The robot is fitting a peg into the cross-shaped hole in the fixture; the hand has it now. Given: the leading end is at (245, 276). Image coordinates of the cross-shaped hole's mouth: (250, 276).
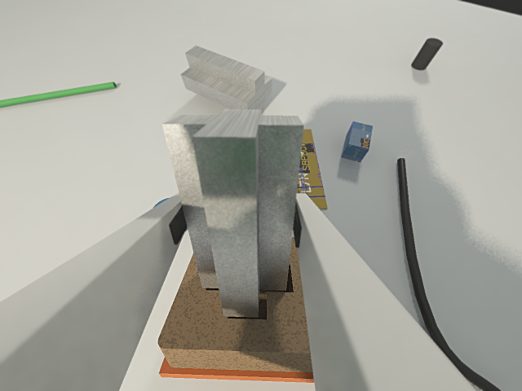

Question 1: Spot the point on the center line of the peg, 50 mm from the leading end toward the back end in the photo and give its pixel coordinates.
(240, 195)

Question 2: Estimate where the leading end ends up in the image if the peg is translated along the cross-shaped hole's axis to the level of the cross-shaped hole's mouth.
(245, 277)

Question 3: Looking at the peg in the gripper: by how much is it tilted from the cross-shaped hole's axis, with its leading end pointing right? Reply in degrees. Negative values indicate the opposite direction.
0

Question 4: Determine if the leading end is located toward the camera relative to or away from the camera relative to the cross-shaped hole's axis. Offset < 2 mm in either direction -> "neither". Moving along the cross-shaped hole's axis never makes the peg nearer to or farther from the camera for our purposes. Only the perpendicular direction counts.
neither

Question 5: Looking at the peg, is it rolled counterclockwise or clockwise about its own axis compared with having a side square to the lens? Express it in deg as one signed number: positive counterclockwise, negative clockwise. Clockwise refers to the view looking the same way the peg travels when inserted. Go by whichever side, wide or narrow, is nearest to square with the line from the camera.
-9

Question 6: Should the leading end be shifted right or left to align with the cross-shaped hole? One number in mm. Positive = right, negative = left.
3

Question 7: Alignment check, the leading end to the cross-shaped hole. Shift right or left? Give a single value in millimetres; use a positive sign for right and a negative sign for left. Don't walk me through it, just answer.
3
